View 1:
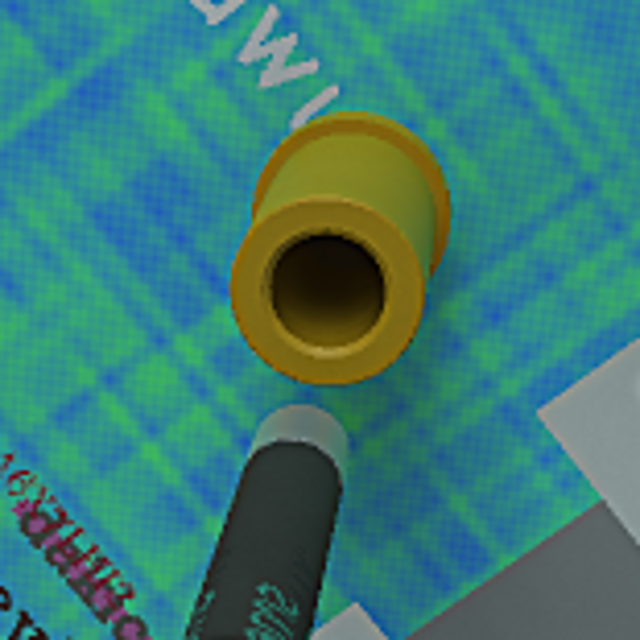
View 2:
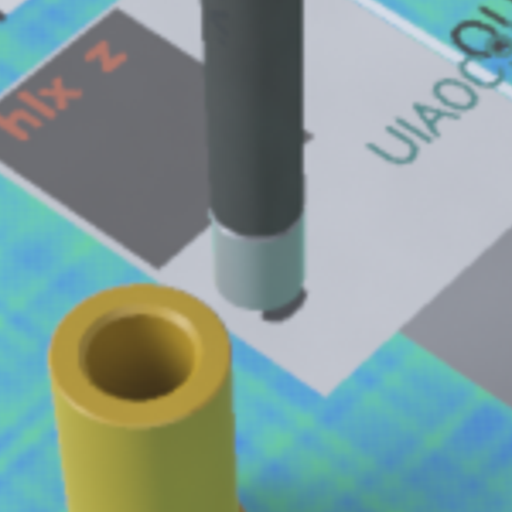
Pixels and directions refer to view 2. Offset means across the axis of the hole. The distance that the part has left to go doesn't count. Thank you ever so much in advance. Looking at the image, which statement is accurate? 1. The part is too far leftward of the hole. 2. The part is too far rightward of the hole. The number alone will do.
2

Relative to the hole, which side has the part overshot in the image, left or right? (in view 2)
Right
